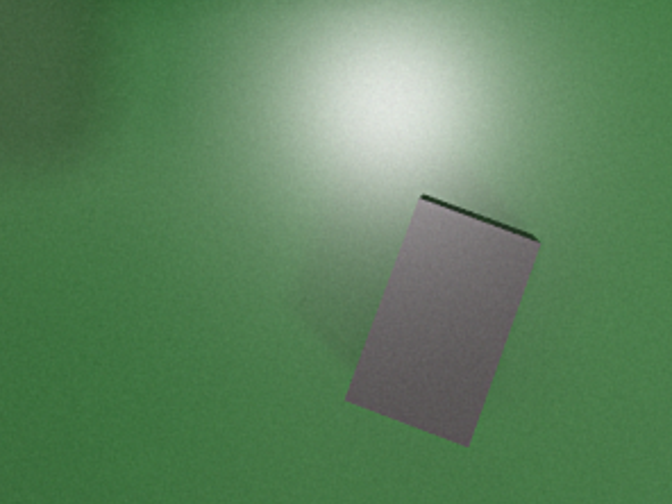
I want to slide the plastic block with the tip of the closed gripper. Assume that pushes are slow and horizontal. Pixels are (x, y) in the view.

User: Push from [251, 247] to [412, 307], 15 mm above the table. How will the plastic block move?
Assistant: It slides along with almost no turn.
